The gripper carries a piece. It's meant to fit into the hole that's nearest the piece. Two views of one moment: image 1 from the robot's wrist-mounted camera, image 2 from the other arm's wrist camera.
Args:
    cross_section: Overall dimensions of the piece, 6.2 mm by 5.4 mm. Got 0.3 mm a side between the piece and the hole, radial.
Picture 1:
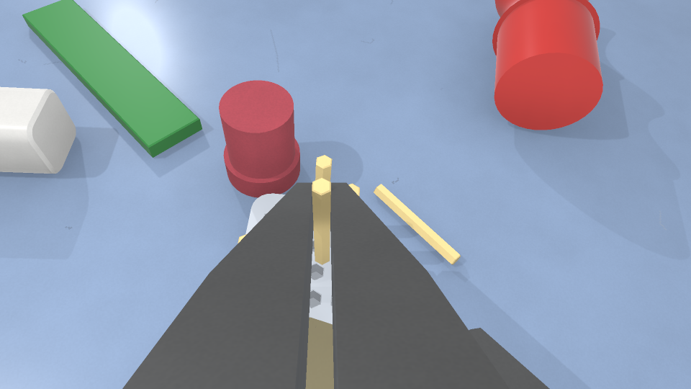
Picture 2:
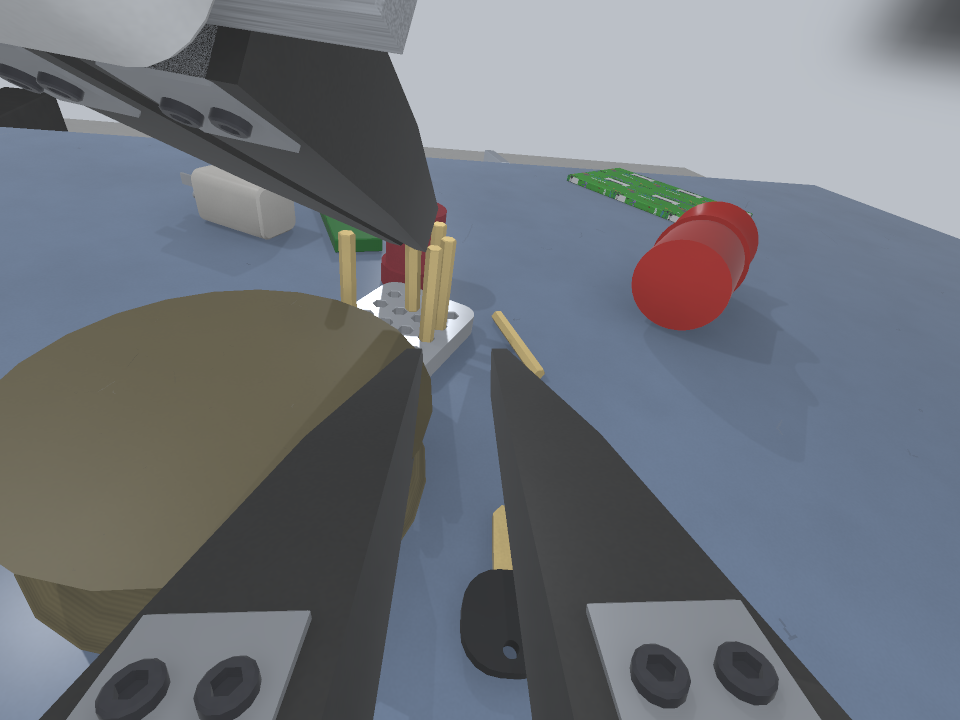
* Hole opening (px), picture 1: (315, 271)
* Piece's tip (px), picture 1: (322, 257)
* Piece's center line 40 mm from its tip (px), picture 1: (321, 200)
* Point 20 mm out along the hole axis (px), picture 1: (316, 246)
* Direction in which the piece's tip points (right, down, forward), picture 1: [-0.04, 0.54, 0.84]
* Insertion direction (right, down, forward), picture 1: [-0.07, 0.57, 0.82]
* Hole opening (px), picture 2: (405, 329)
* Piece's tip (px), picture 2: (412, 308)
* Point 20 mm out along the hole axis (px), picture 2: (408, 288)
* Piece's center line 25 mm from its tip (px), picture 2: (413, 252)
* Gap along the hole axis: 11 mm
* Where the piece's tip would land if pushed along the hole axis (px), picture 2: (410, 330)
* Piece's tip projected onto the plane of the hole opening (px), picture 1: (321, 270)
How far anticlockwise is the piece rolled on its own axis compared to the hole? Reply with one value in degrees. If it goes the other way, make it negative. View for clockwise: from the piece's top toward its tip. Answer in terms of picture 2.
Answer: 4
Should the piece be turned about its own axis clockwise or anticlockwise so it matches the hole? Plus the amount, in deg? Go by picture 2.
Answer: Clockwise, 4°
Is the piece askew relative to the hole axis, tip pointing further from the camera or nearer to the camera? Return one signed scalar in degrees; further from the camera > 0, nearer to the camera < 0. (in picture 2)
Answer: 1
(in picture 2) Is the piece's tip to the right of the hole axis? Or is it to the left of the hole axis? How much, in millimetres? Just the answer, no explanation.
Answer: Right, 2 mm
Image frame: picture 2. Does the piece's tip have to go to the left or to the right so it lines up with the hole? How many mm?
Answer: Left, 2 mm
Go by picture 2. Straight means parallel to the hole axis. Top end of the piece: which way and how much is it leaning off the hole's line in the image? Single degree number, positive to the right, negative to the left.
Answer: -3°
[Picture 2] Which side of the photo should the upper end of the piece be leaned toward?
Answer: The right.
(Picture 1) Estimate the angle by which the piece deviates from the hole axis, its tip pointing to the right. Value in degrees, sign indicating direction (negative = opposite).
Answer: 2
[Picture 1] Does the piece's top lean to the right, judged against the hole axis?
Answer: No
